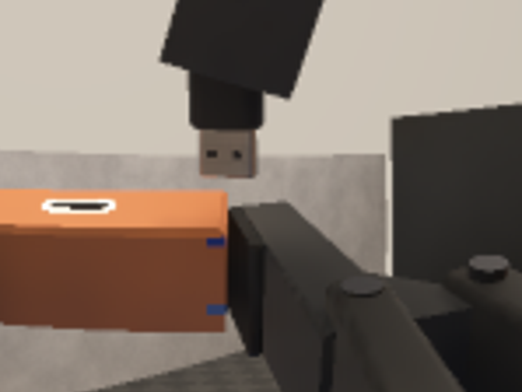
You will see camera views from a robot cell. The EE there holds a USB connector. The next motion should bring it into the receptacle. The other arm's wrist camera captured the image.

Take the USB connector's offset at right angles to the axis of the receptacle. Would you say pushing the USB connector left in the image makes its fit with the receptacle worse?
No
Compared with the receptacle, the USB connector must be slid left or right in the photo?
Left
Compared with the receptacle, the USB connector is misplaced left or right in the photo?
Right
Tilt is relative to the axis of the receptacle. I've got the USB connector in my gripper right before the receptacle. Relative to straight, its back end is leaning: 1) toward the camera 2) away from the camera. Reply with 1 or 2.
2
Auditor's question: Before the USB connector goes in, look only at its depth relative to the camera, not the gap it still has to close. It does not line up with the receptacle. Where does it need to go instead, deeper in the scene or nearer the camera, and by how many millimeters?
Deeper in the scene, 2.6 mm
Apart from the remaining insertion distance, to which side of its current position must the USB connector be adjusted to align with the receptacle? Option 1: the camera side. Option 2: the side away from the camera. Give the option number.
2
